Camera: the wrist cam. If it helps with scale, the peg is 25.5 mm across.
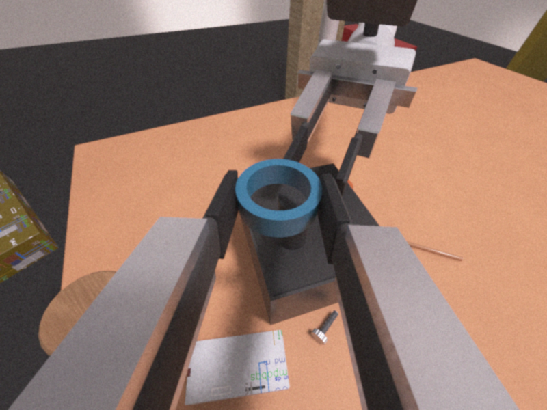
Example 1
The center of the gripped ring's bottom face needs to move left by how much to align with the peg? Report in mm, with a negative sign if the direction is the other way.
-11.1

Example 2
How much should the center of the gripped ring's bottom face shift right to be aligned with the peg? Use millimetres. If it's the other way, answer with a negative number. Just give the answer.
11.1

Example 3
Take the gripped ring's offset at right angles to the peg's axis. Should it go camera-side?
No.

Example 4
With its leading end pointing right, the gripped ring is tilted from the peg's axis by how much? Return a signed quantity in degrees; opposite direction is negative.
0

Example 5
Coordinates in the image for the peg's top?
(296, 197)

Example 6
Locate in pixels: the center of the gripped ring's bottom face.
(278, 204)

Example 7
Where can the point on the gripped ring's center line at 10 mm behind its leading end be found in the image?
(278, 192)

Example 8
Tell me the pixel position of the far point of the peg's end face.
(297, 184)

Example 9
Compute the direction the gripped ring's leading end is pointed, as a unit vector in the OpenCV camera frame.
[-0.01, 0.65, 0.76]

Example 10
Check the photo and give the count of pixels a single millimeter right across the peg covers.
1.4

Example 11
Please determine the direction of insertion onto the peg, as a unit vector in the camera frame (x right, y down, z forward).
[-0.01, 0.65, 0.76]

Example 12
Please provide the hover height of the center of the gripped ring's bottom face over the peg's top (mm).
18.1

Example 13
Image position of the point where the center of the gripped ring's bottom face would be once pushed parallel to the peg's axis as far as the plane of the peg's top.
(277, 223)

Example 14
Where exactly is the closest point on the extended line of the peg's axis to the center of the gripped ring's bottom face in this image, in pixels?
(299, 177)
